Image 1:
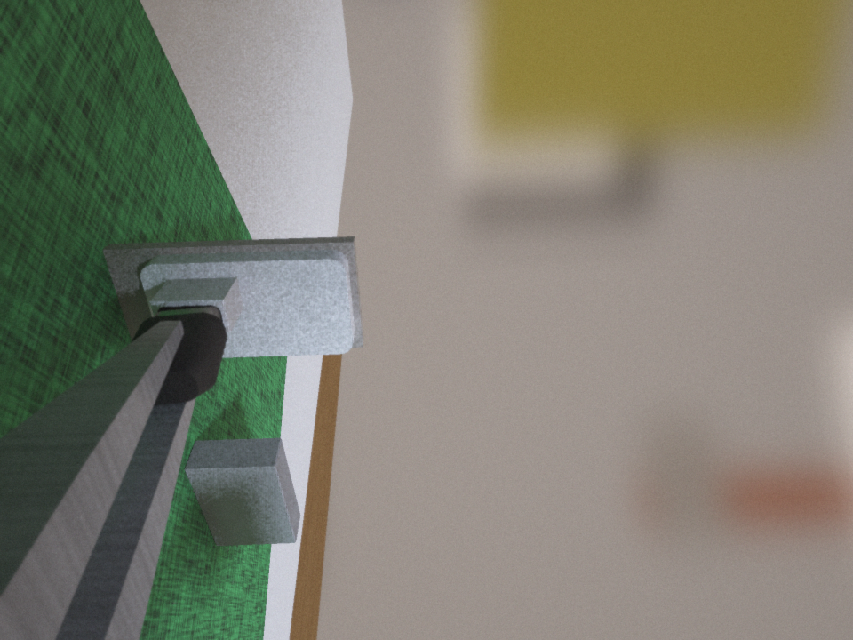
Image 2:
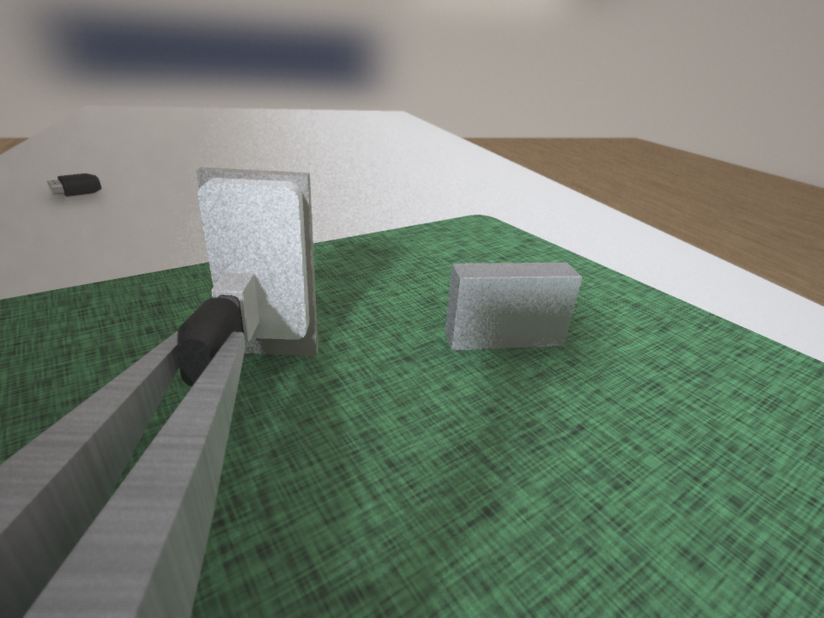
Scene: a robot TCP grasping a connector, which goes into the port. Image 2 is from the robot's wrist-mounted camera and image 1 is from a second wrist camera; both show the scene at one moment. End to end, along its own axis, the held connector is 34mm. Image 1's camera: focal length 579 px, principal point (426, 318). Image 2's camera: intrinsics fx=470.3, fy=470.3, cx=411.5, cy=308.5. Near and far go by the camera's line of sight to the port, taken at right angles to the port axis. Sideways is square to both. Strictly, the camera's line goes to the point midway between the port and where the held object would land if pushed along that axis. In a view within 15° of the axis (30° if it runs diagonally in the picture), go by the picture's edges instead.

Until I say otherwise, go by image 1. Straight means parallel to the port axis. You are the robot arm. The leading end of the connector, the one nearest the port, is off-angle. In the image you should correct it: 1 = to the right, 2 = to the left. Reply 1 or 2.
1
